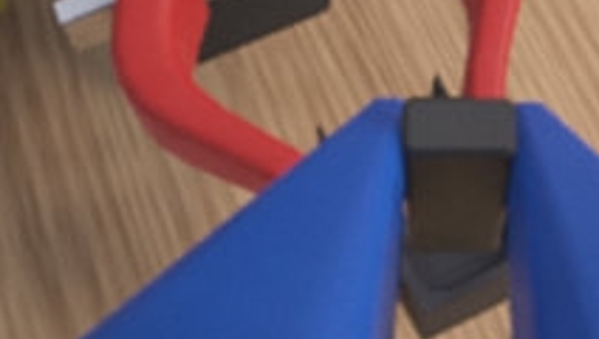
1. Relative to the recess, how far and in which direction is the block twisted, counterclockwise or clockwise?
It's twisted 28° clockwise.

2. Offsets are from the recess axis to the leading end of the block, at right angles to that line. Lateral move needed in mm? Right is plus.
1.4 mm

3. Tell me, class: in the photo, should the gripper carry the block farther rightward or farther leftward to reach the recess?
It should carry it farther rightward.

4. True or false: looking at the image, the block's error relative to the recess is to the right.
False

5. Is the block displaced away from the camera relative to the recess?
No

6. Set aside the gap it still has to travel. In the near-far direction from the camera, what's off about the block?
It's too near the camera.

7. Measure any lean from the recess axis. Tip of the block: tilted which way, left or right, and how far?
2° to the right

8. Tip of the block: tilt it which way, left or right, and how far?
2° to the left

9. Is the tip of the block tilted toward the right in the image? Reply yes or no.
yes
